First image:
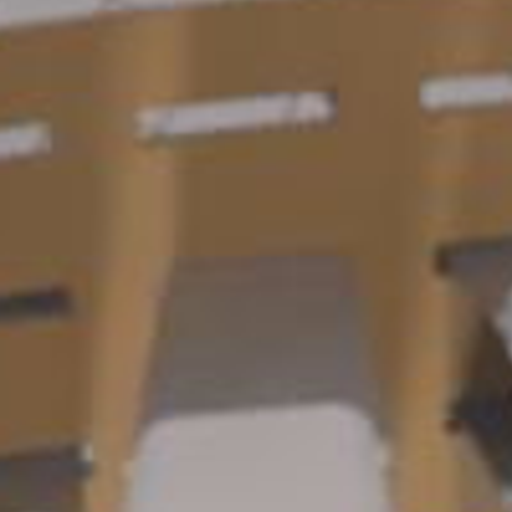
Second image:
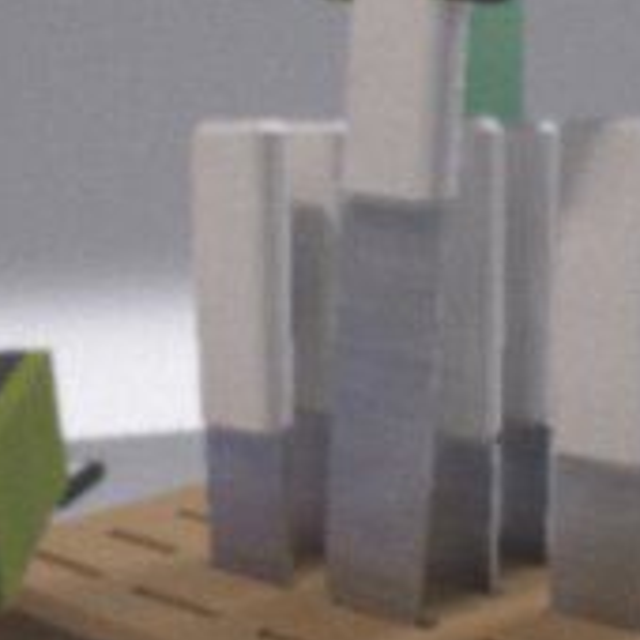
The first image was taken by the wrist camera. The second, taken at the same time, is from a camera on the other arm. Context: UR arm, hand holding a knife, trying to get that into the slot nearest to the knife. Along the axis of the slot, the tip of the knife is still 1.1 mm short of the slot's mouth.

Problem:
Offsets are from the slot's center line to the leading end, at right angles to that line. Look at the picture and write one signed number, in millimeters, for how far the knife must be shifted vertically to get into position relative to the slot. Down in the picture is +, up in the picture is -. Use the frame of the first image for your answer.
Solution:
+3.2 mm
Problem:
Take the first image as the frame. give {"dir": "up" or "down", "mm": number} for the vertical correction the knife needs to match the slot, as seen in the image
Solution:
{"dir": "down", "mm": 3.2}
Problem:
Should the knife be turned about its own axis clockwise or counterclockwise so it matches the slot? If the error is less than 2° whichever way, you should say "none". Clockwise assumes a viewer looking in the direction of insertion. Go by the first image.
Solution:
none
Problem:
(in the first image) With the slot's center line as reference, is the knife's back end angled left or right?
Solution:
left
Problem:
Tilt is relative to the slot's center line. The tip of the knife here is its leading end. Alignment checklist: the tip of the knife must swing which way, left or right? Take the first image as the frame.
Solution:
left
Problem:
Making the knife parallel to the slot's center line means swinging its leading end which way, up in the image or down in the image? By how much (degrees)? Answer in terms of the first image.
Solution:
0°
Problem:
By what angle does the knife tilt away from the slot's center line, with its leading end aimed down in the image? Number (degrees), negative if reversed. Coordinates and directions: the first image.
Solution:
0
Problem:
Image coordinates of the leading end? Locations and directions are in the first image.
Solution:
(257, 258)
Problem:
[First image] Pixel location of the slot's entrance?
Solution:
(254, 281)
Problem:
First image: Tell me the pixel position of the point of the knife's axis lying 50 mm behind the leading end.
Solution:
(257, 377)
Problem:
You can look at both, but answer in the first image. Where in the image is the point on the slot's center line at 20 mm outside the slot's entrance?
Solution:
(269, 323)
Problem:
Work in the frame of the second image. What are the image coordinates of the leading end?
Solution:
(370, 610)
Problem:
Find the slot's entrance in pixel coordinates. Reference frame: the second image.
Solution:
(383, 611)
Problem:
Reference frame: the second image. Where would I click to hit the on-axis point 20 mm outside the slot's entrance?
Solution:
(382, 509)
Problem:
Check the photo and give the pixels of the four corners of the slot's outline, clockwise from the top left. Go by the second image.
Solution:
(328, 601), (342, 595), (441, 622), (427, 629)
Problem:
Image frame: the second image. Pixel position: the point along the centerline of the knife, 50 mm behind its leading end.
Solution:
(386, 345)
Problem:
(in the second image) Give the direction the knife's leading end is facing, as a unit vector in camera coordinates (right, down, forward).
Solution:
[-0.07, 0.96, 0.26]
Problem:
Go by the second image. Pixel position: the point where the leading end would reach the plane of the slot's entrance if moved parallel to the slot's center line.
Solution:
(370, 615)
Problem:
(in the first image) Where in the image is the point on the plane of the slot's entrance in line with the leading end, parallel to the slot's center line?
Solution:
(256, 256)
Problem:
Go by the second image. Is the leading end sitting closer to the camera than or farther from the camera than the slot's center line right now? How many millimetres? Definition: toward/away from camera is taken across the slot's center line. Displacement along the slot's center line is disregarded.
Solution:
closer, 2.1 mm
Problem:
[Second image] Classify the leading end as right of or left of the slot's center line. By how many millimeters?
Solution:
left, 2.5 mm
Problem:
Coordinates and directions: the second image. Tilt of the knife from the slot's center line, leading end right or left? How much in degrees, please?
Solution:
left, 4°
